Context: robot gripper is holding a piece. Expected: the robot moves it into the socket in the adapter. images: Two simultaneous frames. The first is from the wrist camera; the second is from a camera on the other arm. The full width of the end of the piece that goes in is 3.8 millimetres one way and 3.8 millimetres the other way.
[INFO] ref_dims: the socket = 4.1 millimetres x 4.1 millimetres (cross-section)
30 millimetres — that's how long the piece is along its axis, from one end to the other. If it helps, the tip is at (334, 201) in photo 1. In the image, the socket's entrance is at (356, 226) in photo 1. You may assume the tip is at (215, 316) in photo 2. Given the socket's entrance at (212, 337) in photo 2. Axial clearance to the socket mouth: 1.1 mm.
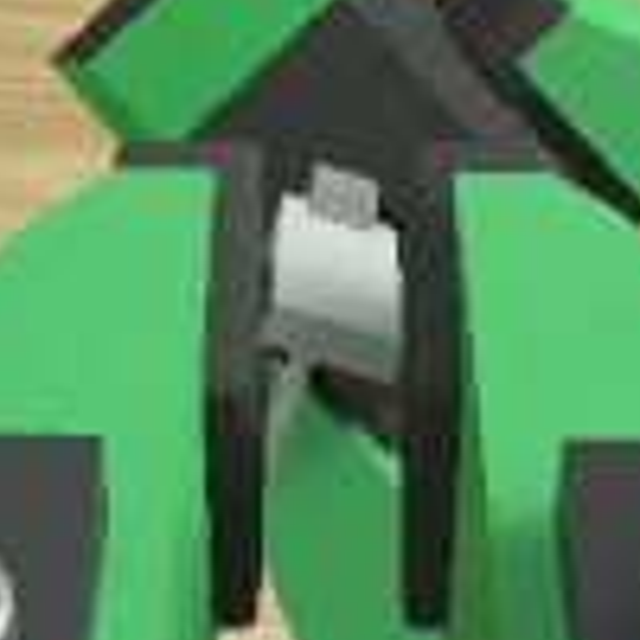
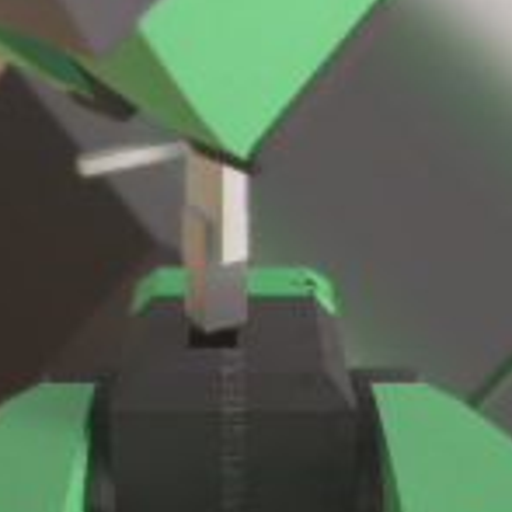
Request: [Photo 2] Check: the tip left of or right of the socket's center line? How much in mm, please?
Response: 0 mm

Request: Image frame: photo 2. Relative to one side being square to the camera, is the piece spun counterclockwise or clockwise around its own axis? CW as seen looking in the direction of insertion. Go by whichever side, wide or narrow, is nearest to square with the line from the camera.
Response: counterclockwise

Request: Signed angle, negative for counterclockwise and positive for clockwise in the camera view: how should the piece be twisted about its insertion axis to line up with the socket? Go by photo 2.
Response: 27°

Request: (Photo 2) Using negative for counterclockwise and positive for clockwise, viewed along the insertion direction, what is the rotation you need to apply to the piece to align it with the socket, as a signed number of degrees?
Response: +27°

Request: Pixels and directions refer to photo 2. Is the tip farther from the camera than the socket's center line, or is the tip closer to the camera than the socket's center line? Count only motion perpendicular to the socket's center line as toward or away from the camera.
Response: farther

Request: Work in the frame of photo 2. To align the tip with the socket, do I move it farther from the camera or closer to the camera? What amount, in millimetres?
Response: 2 mm closer

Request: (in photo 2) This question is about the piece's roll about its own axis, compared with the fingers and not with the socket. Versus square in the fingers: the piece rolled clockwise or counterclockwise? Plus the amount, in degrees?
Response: 19° clockwise

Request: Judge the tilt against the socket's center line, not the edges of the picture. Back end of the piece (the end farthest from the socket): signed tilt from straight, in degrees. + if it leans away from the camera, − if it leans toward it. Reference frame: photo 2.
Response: -11°

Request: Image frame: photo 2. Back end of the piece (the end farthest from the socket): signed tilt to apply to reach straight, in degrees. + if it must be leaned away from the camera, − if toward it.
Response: 11°

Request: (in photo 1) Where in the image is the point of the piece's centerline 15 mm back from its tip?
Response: (333, 264)

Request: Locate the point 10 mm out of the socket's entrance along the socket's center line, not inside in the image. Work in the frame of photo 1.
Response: (331, 242)

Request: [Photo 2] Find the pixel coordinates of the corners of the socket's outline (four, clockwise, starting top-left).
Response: (187, 328), (237, 328), (237, 347), (186, 347)

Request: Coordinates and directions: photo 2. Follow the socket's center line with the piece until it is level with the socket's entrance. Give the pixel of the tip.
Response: (215, 329)

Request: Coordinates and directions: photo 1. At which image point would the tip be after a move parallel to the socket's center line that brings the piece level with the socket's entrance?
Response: (337, 200)
